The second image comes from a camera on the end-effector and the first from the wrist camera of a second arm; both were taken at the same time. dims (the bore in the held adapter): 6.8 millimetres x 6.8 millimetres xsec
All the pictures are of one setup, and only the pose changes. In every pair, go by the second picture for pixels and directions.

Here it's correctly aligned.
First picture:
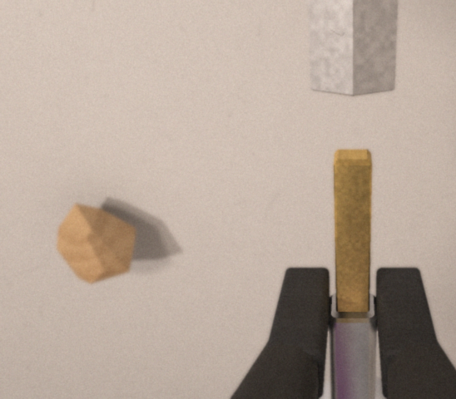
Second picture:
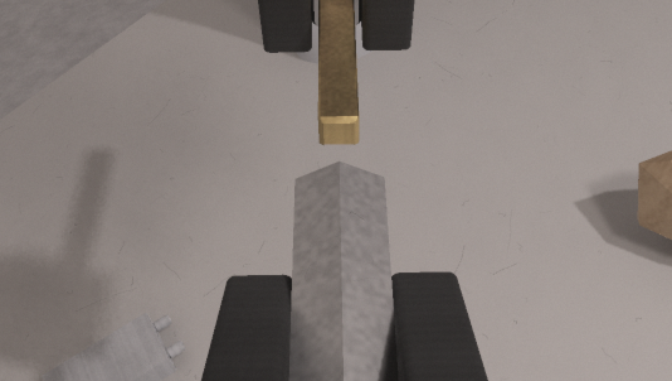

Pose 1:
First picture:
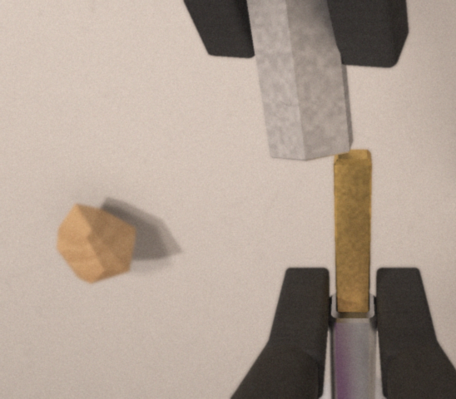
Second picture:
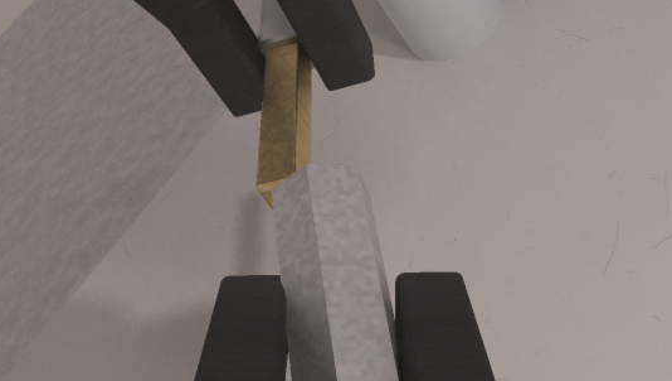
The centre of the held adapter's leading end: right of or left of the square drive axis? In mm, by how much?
5.5 mm right
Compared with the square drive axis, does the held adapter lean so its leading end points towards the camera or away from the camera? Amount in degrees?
4 deg towards
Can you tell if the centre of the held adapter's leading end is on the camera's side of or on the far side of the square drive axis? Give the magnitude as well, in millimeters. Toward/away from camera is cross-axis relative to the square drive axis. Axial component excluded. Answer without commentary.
3.6 mm to the camera's side

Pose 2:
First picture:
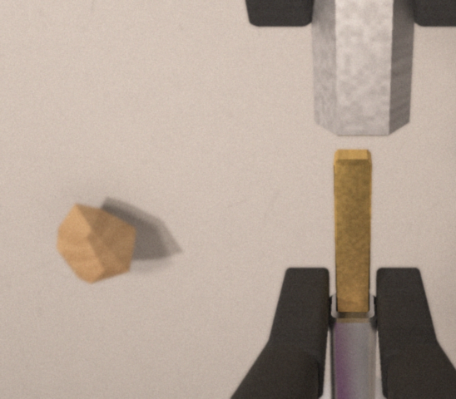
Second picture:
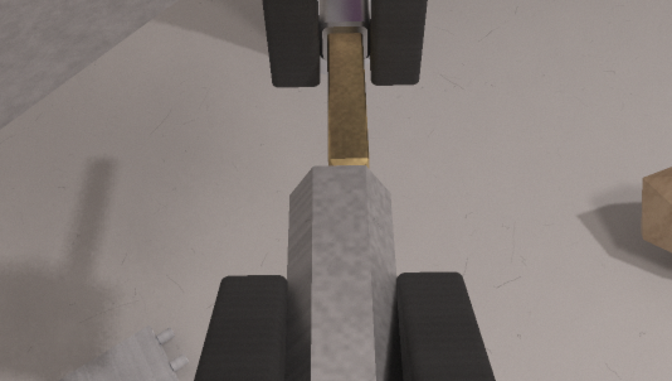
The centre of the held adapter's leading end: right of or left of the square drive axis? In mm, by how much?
1.4 mm left
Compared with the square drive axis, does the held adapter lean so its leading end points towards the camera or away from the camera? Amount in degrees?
0 deg
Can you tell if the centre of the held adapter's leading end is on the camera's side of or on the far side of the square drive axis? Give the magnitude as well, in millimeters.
4.1 mm to the camera's side
